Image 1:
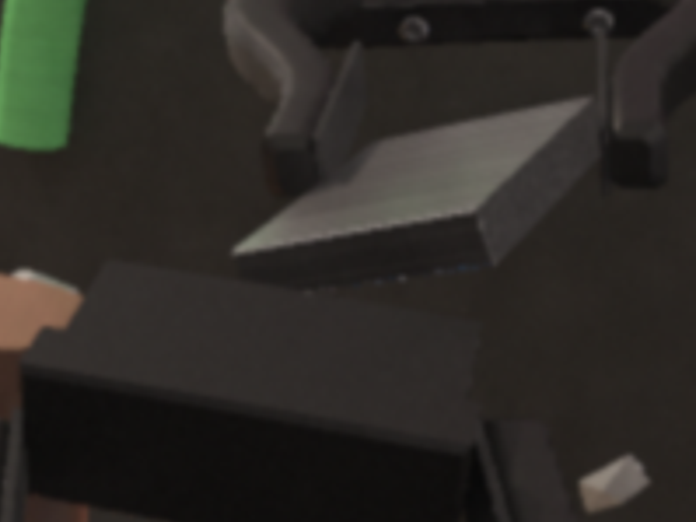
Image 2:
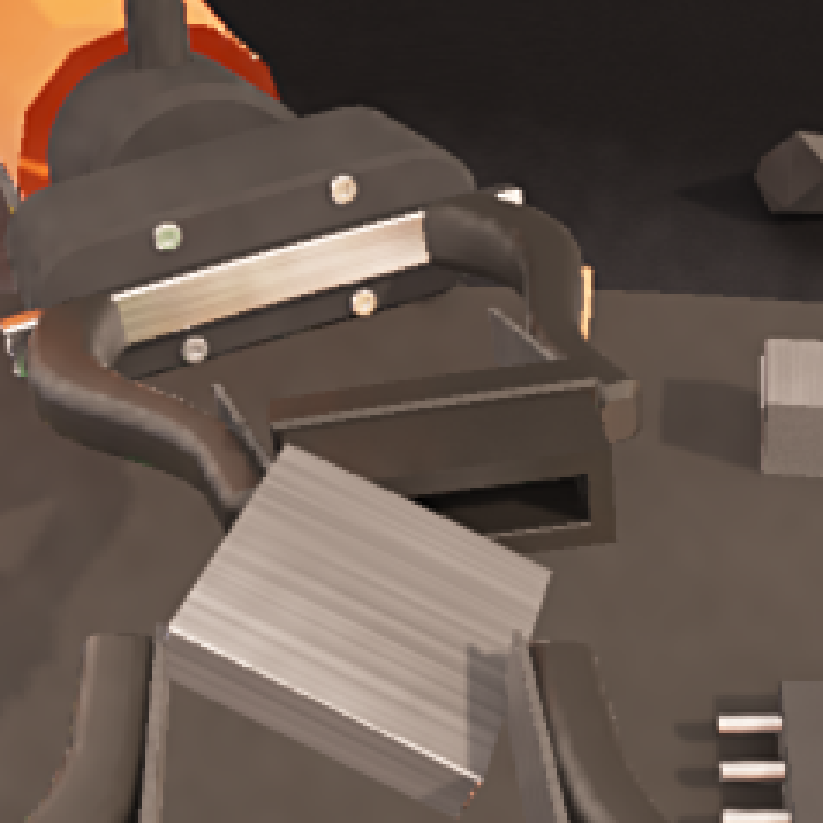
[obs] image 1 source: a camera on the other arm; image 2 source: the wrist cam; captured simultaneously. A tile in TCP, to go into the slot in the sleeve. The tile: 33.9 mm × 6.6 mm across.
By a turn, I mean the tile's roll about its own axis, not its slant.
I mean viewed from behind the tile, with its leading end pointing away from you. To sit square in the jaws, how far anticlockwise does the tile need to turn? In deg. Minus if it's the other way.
16
